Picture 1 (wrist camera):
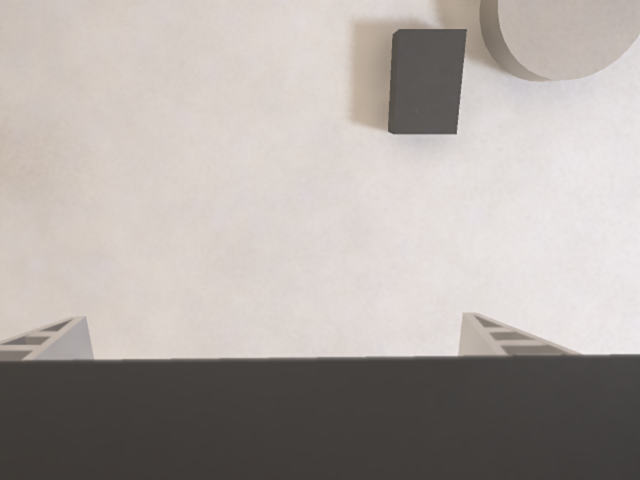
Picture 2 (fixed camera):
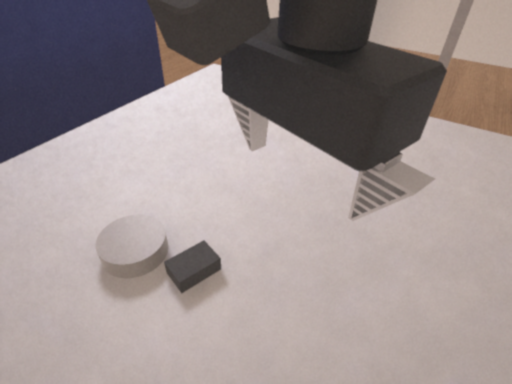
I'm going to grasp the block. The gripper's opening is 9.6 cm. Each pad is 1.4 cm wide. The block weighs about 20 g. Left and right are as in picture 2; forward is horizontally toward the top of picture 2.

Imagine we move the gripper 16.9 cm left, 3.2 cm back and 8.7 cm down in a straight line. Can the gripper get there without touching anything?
Yes
